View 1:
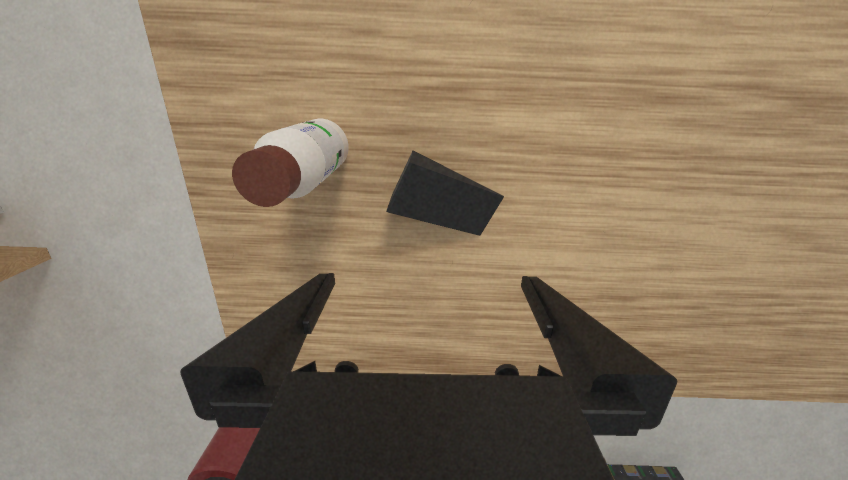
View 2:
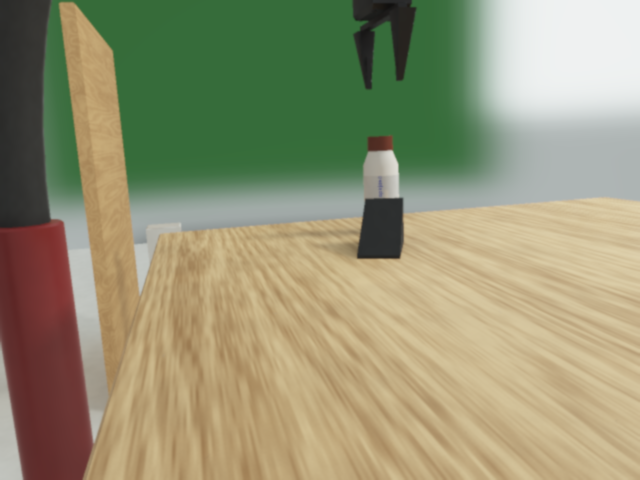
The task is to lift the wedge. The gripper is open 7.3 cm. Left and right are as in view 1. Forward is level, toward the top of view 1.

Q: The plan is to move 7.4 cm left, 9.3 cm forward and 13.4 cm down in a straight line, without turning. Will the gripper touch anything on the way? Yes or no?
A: Yes
